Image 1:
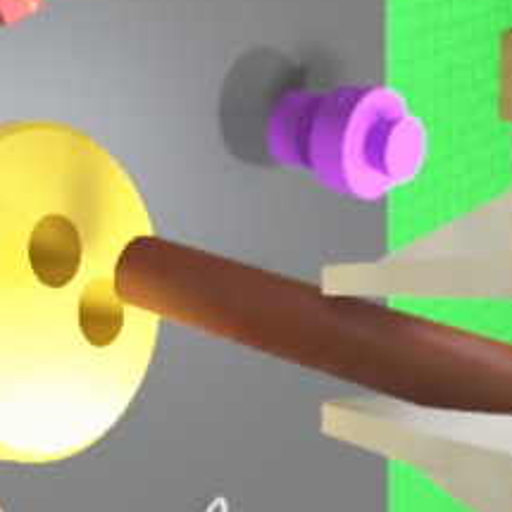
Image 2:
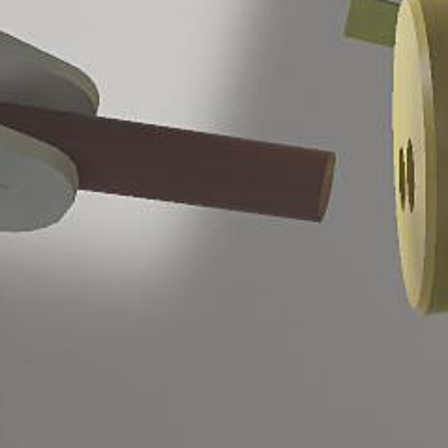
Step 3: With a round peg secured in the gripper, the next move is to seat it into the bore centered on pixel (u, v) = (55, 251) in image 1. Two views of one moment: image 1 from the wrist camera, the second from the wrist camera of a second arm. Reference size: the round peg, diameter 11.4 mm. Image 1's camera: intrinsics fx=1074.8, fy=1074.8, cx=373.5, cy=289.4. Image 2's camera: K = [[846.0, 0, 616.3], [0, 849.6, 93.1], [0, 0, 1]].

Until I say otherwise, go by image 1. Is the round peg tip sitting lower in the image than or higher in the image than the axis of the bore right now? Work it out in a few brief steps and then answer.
Leading end at (139,270), bore at (55,251)
Gap along the axis ≈ 12.5 mm
Pushed straight in, it lands at (76,270)
Its miss has a component of 19.6 px toward the bottom of the picture
Scale that way ≈ 6.42 px/mm
Offset = 19.6 / 6.42 = 3.1 mm
=> Lower

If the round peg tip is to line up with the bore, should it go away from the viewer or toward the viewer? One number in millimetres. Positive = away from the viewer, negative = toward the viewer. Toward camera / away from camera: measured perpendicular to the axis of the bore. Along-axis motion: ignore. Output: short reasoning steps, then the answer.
Image 1: leading end at (139,270), bore at (55,251)
Image 2: leading end at (327,186), bore at (410,175)
Let g be the gap along the axis, d the offset away from image 1's camera, and s the offset downward in image 1
s ≈ 3.0 mm
In image 1 it looks 12.2 mm out along the axis: 0.73 g + 0.68 d - 0.01 s = 12.2
In image 2 it looks 13.0 mm out along the axis: 0.99 g + 0.07 d + 0.07 s = 13.0
Solving: g = 12.6 mm, d = 4.5 mm
=> -4.5

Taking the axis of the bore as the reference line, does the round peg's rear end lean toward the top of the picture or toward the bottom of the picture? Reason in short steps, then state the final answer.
Leading end at (139,270)
50 mm back along its center line: (424,362)
If it were straight, that would be at (442,268)
The difference has a component of 92.6 px toward the bottom of the picture
At about 7.6 px/mm, that's 92.6 / 7.6 = 12.2 mm
Its rear end leans asin(12.2 / 50) = 14° that way, so its leading end points toward the top of the picture
=> Down

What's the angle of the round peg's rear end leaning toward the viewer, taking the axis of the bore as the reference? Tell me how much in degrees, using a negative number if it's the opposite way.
3
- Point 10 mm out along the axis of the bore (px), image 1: (106,250)
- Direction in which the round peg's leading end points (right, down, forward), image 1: [-0.85, -0.25, 0.47]
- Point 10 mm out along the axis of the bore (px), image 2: (344,178)
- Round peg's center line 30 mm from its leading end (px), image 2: (125,157)
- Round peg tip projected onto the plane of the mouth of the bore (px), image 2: (407,182)

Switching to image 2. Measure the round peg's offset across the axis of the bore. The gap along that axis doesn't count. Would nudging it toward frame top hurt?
No

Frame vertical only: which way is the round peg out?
Toward the bottom
